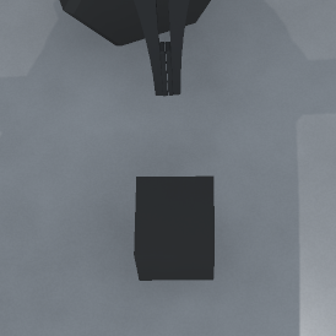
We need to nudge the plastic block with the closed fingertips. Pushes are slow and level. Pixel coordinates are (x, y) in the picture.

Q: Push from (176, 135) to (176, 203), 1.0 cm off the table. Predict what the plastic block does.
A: It slides along with almost no turn.
